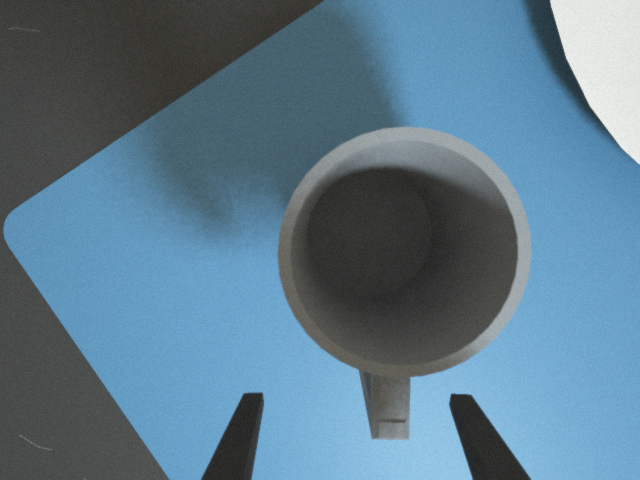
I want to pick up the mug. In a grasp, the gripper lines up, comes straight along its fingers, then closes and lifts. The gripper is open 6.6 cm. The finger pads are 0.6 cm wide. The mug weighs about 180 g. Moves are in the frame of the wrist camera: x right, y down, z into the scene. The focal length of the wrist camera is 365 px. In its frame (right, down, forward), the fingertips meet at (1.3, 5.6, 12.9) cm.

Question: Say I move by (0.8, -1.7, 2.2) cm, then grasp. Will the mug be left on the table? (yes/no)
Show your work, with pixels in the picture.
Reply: Open fingertips: (290, 334) and (449, 335)
Their height above the table: 3.7 cm
Way in: clear.
The fingers overlap it by 4.0 cm from their tips.
Width at the pads: 1.2 cm
Once gripped, the pads press on it head-on.
Weight: about 180 g
Center of mass: (378, 256)
The pads can hold that.
Answer: no
